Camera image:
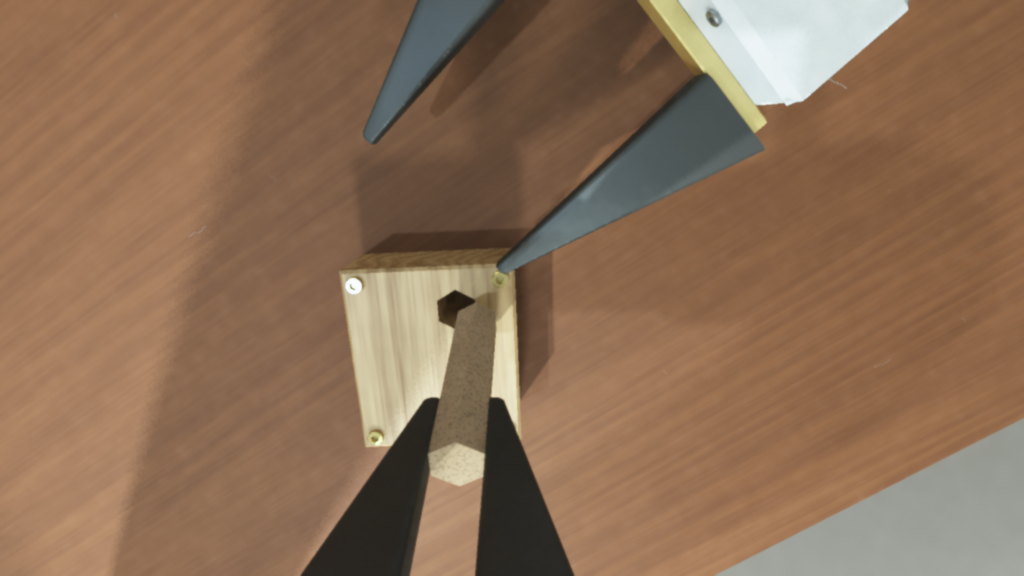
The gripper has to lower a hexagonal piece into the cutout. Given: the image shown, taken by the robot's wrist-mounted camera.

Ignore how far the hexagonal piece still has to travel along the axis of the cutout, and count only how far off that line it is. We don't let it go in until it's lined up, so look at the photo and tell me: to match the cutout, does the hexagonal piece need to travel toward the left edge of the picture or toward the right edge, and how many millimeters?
Toward the left edge, 8 mm
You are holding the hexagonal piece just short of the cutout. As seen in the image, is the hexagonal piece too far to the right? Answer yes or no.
Yes
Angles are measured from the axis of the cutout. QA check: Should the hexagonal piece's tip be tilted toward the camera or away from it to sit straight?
The tip should be tilted 14° away from the camera.
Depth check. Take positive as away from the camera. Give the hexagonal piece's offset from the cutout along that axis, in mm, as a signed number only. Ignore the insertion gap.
+1
